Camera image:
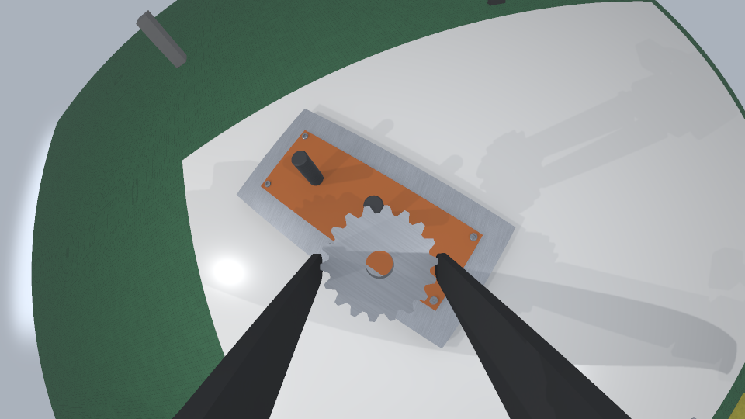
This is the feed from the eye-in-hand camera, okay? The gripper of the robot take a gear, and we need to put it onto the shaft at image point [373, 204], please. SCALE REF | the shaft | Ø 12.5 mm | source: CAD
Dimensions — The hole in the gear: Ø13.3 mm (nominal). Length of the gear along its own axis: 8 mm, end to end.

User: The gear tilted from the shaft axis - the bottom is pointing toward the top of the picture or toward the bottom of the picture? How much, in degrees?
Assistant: 11.5 degrees up

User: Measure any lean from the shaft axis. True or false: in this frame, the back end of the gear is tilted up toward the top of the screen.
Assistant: False

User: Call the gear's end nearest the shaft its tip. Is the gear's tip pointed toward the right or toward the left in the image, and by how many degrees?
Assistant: Toward the left, 8.4°

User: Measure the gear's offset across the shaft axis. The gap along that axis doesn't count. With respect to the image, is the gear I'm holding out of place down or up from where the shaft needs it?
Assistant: down

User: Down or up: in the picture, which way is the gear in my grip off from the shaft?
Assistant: down
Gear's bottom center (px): (379, 263)
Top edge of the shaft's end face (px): (373, 196)
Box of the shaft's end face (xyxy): [364, 196, 381, 212]
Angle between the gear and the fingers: 12.7 degrees
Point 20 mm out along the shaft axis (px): (368, 193)
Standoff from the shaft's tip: 0.0266 m
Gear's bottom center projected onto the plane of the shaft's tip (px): (384, 267)
